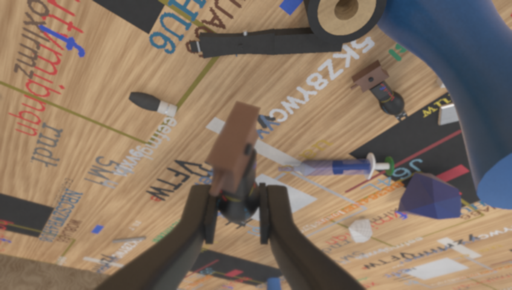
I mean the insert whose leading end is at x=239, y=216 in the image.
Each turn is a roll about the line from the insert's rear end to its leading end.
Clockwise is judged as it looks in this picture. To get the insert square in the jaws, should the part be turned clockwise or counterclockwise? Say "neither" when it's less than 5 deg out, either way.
Counterclockwise

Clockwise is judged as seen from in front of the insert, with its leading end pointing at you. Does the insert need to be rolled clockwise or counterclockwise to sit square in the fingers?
Clockwise

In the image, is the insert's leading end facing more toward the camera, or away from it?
Away

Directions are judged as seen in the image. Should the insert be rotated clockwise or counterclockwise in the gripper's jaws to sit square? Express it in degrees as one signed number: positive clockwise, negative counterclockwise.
-19

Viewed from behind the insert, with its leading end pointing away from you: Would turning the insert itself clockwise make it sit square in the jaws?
No
